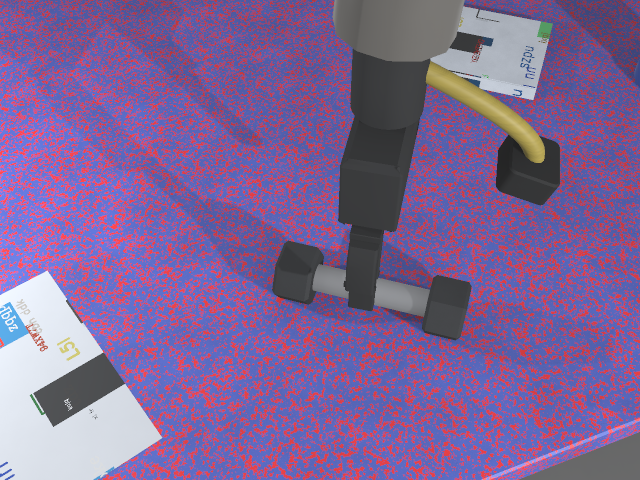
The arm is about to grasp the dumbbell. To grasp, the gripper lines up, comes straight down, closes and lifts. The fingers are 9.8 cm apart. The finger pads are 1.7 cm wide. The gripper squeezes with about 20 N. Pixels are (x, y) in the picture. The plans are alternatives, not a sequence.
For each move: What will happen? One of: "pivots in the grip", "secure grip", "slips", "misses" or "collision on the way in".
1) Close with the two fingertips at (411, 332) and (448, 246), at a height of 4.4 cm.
slips
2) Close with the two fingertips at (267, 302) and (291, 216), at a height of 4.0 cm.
slips
